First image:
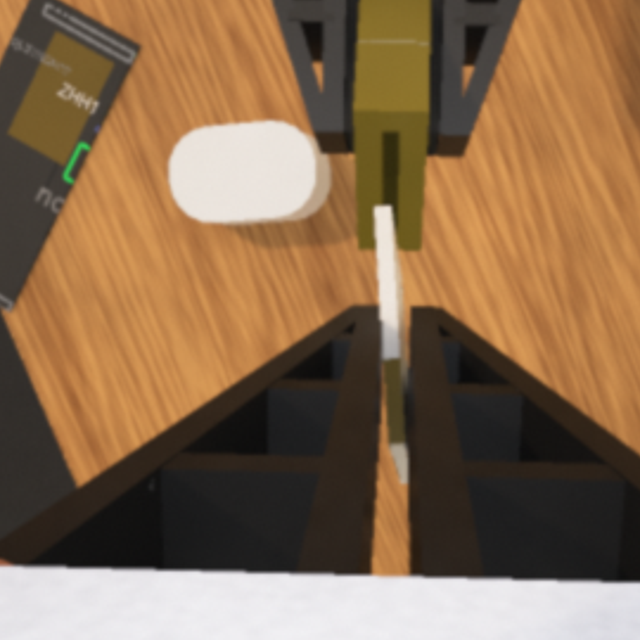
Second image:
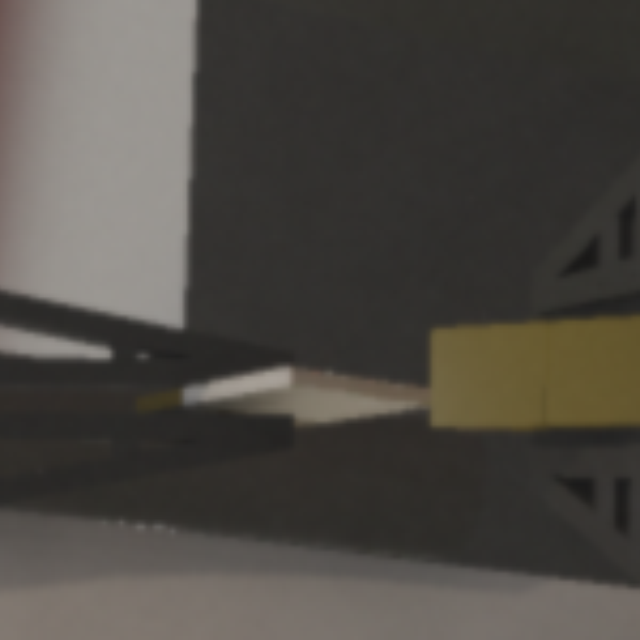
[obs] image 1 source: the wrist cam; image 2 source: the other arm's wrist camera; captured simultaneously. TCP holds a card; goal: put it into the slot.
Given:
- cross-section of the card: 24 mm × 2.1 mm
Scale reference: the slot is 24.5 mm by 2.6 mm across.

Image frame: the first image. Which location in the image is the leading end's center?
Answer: (389, 244)
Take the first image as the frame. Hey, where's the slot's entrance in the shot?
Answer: (390, 186)
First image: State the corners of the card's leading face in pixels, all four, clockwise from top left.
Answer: (374, 206), (390, 204), (401, 276), (388, 277)
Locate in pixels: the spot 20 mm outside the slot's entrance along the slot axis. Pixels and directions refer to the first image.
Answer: (386, 293)
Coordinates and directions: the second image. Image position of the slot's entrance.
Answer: (504, 384)
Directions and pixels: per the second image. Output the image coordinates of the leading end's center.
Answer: (365, 387)
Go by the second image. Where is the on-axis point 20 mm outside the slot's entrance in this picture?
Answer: (365, 388)
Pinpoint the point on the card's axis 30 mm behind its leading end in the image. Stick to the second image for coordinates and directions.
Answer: (215, 412)
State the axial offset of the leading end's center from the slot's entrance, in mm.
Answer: 15.8 mm
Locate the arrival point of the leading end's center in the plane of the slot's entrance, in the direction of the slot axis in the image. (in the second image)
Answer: (478, 383)
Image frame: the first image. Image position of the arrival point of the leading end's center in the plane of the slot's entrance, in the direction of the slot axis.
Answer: (391, 159)
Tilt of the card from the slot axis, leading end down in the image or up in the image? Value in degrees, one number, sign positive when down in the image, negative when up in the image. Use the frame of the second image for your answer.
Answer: -5
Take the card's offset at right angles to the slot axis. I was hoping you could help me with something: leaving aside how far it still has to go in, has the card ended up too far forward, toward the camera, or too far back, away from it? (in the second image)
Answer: forward
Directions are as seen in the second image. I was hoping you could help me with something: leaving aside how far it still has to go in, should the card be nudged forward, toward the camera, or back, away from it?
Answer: back
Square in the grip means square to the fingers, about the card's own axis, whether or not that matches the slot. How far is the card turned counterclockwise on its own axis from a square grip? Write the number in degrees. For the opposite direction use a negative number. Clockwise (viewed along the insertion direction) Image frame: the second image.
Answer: 4
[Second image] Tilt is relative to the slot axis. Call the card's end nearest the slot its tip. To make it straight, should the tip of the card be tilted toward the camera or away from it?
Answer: The tip should be tilted 12° away from the camera.
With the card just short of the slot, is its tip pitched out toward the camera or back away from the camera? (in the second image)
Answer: Out toward the camera
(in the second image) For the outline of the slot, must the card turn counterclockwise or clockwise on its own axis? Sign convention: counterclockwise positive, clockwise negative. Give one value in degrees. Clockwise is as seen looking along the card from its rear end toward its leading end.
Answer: -5
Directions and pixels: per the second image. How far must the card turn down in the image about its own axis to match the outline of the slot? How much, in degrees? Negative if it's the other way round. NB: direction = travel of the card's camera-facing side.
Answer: 5
